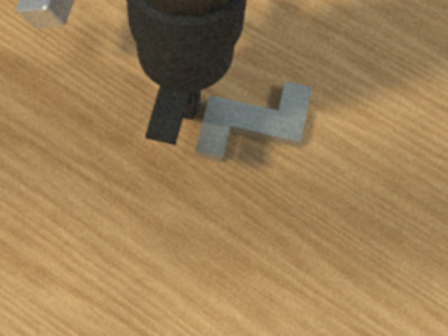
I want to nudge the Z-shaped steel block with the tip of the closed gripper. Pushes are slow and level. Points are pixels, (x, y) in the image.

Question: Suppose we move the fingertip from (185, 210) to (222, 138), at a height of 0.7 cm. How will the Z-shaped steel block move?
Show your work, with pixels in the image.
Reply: In the image, it goes mostly up.
The center of mass is at (254, 121).
The push's line passes left of the center of mass.
Pushing up, left of the center of mass, turns it clockwise.
Answer: It slides, and turns clockwise by about 10° (seen from above).
